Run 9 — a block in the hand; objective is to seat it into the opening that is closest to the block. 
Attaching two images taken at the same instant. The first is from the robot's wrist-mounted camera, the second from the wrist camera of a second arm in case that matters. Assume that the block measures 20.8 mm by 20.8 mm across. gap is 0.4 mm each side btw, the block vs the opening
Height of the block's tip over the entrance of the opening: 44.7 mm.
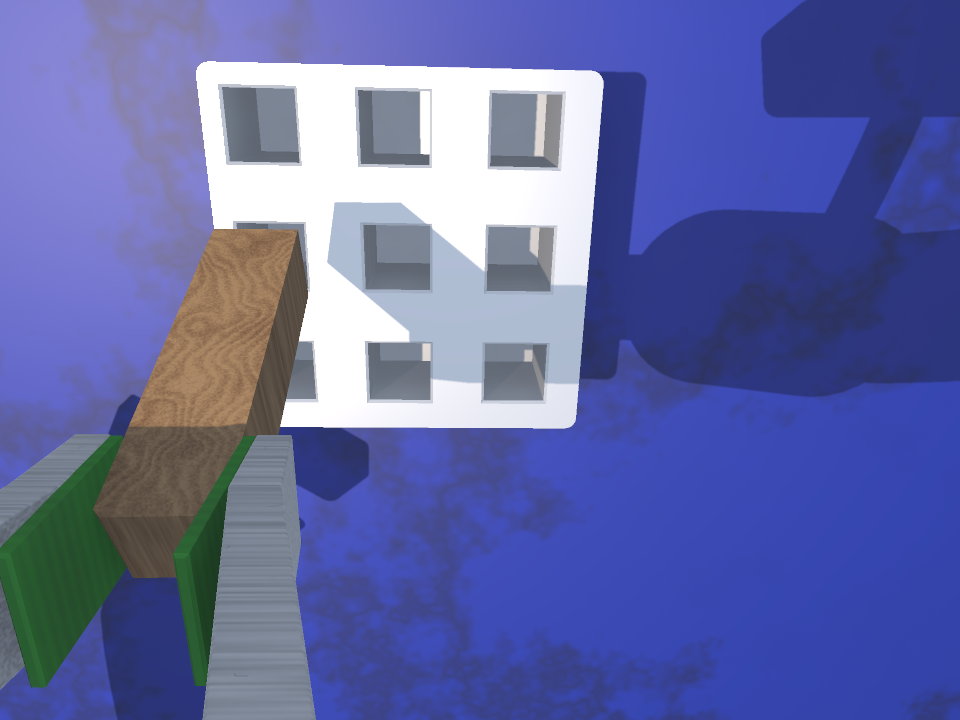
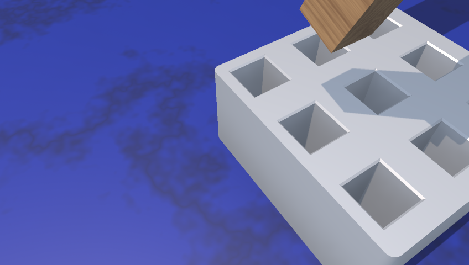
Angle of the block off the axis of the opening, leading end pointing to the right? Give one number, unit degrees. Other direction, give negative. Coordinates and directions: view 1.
-1

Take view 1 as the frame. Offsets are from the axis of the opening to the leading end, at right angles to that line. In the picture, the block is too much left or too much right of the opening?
Too much right

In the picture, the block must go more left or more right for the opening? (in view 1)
More left

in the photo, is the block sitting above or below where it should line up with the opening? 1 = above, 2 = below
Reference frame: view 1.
1

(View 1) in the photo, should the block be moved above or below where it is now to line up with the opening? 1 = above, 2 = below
2

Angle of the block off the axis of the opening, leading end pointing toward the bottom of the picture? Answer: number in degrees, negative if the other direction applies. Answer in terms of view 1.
-21

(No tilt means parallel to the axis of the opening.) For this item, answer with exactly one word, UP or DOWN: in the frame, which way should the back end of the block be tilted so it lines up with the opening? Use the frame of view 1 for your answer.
UP
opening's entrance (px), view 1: (272, 257)
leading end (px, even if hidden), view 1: (263, 261)
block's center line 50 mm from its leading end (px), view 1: (220, 398)
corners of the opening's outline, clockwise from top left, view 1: (235, 223), (303, 224), (307, 289), (242, 288)
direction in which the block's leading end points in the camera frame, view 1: [-0.04, -0.68, 0.73]
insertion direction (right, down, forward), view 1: [-0.03, -0.37, 0.93]
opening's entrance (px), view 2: (313, 125)
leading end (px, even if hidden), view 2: (334, 23)
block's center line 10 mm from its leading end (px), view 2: (347, 6)
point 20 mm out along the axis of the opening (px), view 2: (321, 94)
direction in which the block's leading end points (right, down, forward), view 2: [-0.22, 0.36, 0.91]
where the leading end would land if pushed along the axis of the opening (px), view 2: (315, 104)
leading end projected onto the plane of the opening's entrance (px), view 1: (299, 229)
